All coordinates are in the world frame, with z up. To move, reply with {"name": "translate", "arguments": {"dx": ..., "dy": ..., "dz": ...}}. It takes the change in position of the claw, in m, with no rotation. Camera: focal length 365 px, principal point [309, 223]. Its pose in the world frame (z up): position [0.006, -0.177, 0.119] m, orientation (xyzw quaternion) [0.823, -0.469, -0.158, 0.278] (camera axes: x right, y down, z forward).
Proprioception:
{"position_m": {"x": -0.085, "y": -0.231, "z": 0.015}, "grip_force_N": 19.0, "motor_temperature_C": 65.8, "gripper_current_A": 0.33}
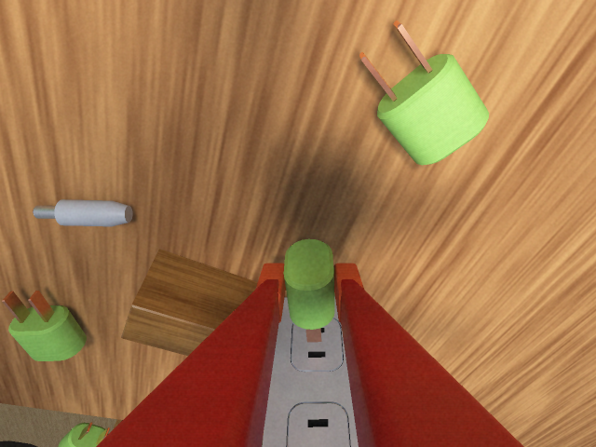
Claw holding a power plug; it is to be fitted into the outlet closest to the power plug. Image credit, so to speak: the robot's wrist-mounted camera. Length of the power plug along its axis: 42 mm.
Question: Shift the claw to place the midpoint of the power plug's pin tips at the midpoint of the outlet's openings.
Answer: {"name": "translate", "arguments": {"dx": -0.004, "dy": -0.004, "dz": 0.003}}
